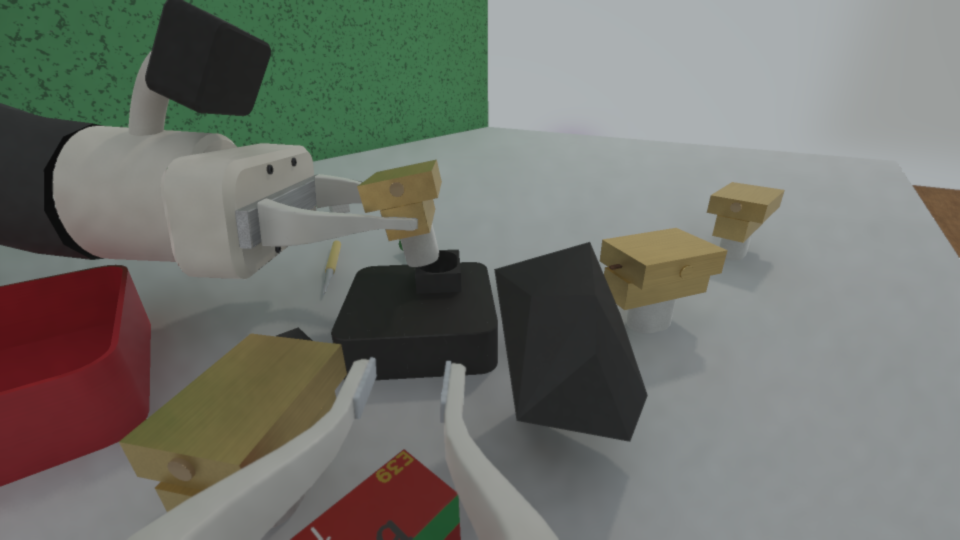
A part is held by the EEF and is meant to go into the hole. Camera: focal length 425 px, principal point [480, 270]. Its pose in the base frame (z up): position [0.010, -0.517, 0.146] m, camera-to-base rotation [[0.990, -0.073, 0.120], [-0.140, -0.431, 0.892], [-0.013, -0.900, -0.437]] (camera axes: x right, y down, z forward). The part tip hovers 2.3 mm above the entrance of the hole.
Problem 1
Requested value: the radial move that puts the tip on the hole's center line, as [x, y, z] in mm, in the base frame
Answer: [8.7, -0.4, 0.0]
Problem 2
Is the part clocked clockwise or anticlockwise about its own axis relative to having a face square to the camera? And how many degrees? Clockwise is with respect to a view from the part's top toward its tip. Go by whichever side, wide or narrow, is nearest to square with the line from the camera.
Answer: 8.9 degrees clockwise
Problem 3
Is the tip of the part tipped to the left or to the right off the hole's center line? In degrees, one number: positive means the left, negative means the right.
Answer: -9.7
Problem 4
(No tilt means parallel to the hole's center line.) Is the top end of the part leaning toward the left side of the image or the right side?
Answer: Left side
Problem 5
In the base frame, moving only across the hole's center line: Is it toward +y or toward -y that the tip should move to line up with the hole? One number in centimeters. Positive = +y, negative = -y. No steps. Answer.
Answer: -0.04
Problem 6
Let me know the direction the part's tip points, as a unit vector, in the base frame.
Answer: [0.17, -0.11, -0.98]
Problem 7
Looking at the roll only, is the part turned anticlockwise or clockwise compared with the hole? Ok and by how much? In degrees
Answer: 0.8 degrees clockwise
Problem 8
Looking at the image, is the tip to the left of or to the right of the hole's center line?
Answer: Left
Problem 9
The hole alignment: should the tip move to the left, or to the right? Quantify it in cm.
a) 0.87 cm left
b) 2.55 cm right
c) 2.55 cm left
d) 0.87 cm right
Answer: d
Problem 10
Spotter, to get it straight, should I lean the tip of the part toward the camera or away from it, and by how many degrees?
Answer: Away from the camera, 6.1°
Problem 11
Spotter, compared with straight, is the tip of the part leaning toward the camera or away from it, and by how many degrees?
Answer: Toward the camera, 6.1°
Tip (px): [423, 258]
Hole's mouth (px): [438, 261]
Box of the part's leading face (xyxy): [408, 251, 438, 266]
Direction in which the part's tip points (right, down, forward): [0.19, 0.92, 0.35]
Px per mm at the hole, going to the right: 1.7
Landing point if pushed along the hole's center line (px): [423, 262]
